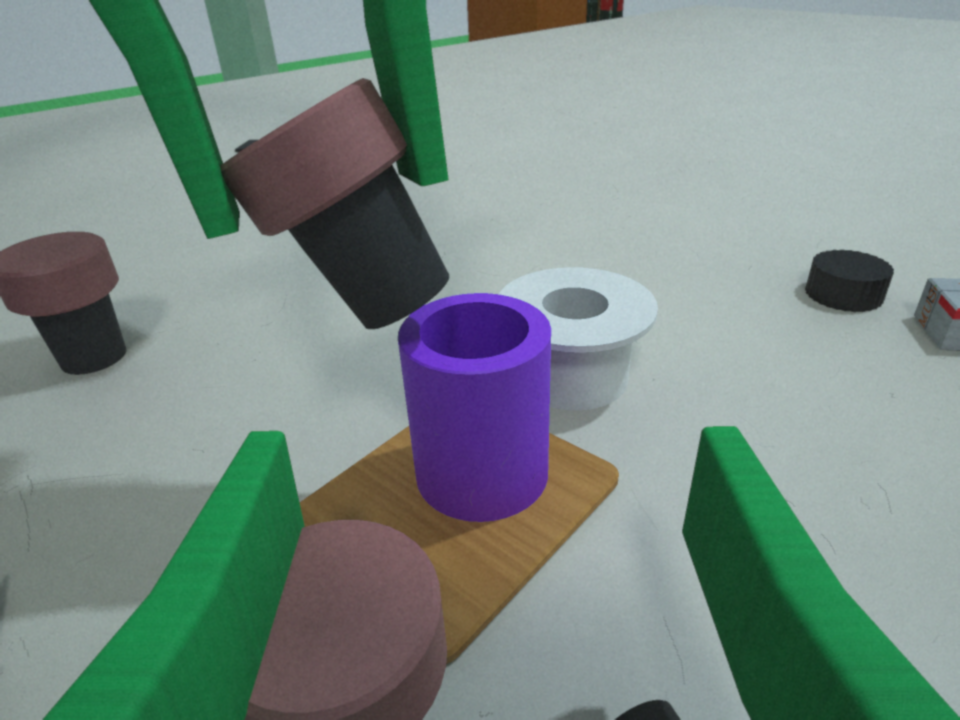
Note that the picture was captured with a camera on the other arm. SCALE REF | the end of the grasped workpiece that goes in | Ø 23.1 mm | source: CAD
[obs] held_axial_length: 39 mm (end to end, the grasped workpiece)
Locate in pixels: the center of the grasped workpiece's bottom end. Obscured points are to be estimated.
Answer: [406, 299]

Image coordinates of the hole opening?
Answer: [474, 328]

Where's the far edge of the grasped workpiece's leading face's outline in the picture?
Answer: [410, 283]

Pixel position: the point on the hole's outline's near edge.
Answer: [479, 358]

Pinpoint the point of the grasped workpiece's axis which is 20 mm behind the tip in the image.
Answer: [351, 215]

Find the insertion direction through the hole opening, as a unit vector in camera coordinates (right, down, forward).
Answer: [0.04, 0.83, 0.56]

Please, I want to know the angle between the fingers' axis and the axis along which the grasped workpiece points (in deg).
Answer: 19

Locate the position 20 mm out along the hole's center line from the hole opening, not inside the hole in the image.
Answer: [469, 241]

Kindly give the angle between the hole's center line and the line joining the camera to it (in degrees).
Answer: 59

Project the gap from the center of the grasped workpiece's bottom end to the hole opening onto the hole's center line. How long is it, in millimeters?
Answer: 8.3 mm

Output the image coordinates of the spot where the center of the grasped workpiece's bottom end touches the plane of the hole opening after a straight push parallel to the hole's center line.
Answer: [410, 334]

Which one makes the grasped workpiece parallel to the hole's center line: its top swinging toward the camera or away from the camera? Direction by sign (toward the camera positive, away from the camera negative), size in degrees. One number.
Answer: 9

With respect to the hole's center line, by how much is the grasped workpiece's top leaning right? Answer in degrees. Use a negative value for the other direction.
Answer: -26
